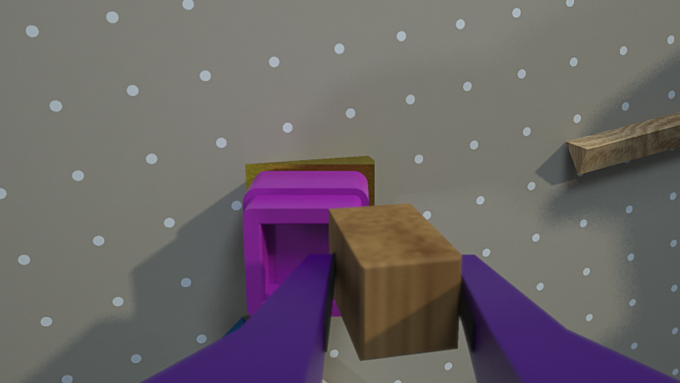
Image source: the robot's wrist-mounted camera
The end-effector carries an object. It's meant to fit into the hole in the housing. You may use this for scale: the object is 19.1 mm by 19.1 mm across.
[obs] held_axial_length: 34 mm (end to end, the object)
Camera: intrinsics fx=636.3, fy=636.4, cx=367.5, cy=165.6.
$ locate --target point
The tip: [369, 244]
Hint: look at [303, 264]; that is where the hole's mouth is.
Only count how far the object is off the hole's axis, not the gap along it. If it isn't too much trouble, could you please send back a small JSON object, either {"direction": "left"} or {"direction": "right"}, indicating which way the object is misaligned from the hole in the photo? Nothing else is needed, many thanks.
{"direction": "right"}
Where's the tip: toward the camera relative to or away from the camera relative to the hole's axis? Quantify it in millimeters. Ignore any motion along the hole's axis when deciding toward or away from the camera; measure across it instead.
toward, 14 mm
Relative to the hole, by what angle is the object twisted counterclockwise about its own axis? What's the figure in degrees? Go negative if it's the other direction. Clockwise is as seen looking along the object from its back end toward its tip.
0
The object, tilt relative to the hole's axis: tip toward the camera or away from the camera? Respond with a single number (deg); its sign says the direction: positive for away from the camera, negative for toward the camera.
2
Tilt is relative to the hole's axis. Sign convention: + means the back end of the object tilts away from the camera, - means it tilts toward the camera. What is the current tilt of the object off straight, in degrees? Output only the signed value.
-2
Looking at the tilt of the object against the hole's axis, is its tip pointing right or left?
left
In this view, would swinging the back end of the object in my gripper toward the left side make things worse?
No
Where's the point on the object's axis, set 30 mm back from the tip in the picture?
[406, 301]
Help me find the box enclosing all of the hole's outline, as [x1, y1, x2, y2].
[260, 225, 344, 301]
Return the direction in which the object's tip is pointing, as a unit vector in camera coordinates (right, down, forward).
[-0.23, -0.24, 0.94]
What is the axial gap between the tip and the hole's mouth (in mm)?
17 mm
